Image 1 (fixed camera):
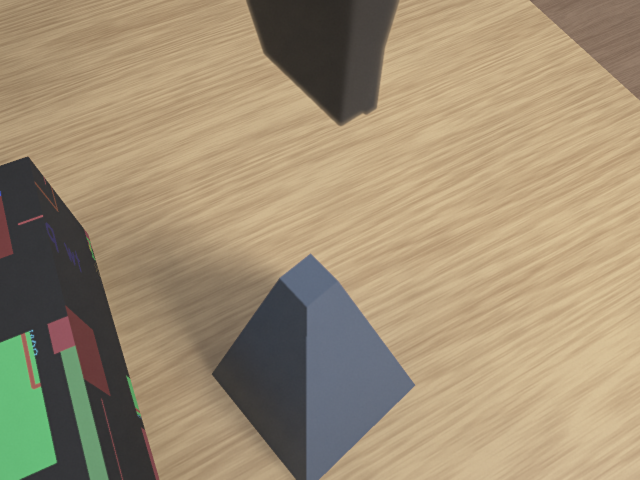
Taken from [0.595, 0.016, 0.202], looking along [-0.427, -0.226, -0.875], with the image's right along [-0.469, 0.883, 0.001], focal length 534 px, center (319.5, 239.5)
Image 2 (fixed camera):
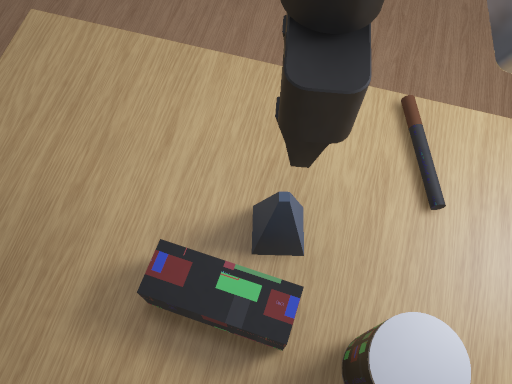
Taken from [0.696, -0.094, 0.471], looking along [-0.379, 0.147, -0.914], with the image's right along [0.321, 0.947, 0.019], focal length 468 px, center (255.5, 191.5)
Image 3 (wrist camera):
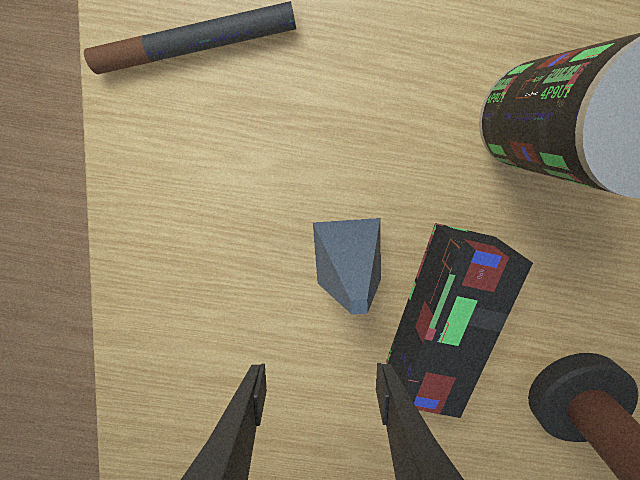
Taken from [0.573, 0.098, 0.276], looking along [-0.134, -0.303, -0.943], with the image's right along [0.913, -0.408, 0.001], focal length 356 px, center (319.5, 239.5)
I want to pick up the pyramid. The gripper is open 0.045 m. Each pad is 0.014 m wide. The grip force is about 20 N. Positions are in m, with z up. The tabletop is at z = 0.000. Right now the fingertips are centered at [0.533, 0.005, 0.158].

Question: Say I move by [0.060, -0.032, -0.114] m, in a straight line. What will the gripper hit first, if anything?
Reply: The pyramid
